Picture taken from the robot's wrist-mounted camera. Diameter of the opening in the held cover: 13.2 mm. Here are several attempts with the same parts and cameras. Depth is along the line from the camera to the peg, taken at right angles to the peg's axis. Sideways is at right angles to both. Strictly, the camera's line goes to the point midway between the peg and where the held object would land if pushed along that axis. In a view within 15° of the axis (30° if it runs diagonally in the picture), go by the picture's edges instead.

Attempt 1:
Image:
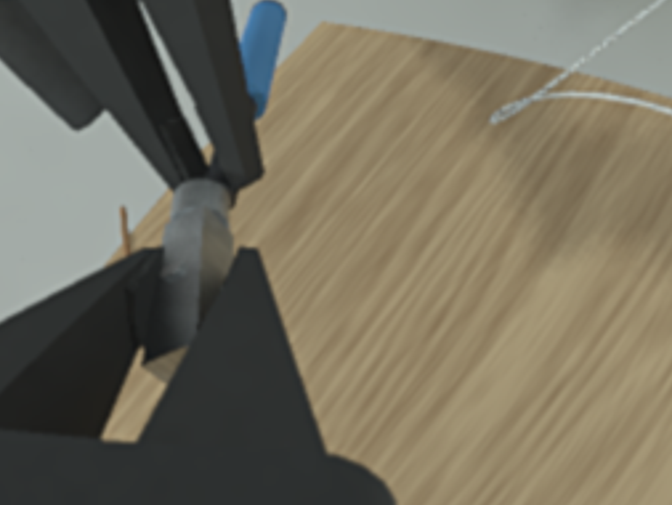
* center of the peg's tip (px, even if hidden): (217, 202)
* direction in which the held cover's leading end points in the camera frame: [-0.10, -0.75, 0.65]

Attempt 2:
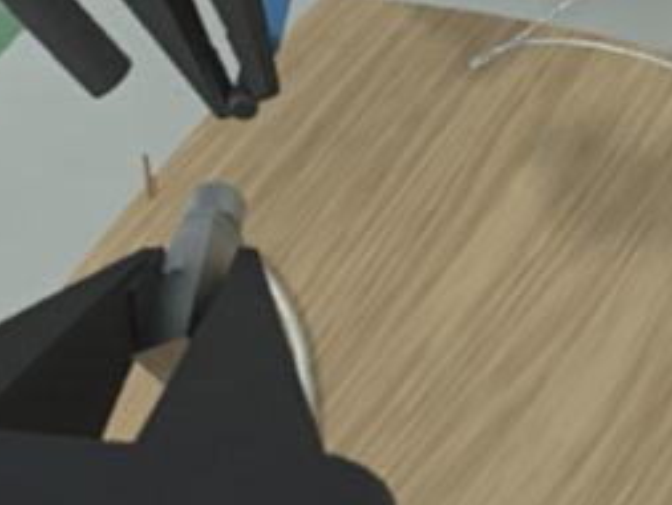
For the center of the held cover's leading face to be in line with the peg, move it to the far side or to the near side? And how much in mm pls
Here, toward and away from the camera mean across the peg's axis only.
0.0 mm
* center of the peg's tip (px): (242, 110)
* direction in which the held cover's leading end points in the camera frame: [0.02, -0.72, 0.70]

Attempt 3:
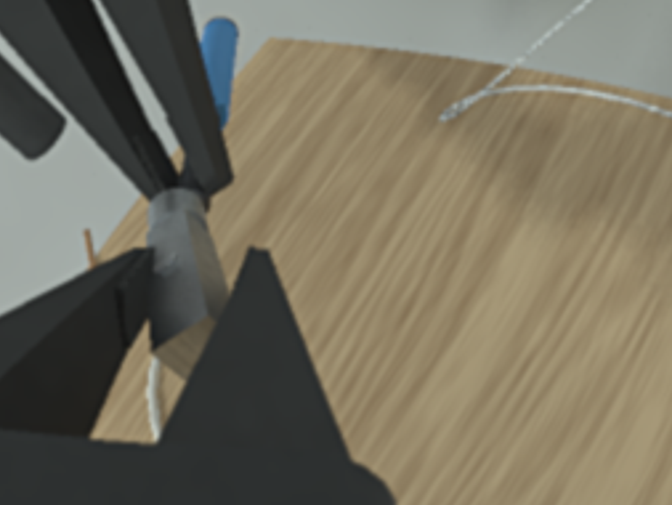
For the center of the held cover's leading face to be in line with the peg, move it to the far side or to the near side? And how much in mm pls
2.4 mm to the far side
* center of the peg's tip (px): (192, 207)
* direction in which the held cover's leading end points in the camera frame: [-0.28, -0.63, 0.72]

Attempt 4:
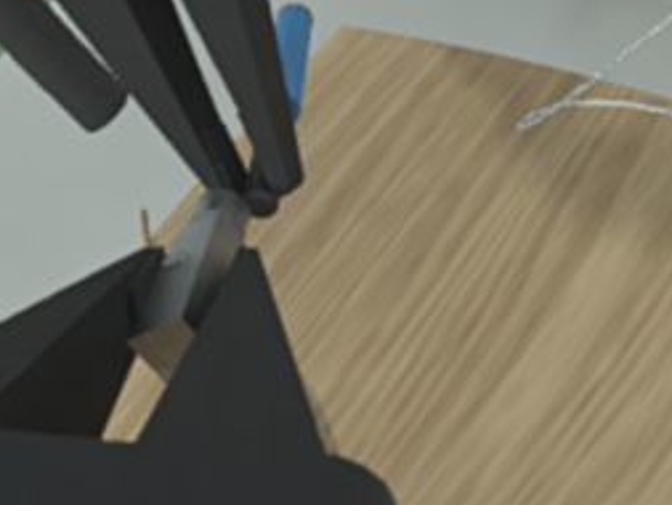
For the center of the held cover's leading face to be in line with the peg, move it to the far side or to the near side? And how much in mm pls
3.8 mm to the near side
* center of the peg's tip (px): (259, 208)
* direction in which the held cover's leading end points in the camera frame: [0.04, -0.63, 0.78]

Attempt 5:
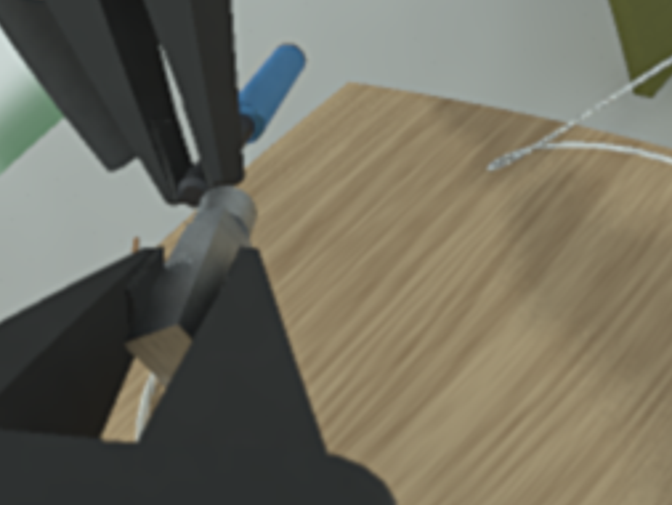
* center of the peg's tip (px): (193, 196)
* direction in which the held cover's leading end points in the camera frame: [0.09, -0.66, 0.75]

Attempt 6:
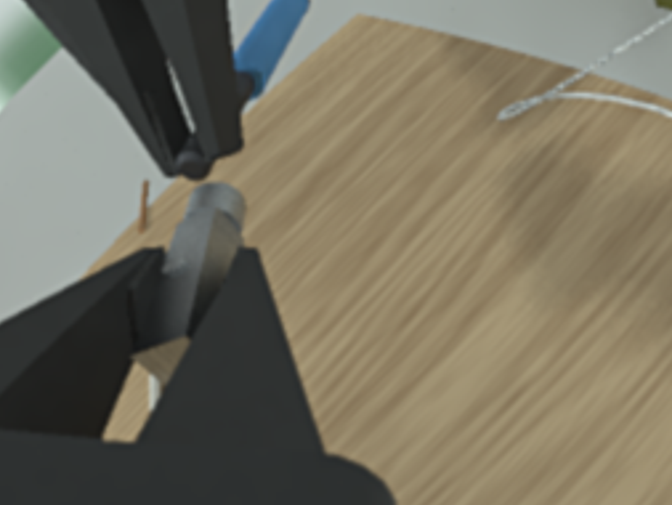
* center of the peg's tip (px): (191, 170)
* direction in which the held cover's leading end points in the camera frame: [0.02, -0.72, 0.70]
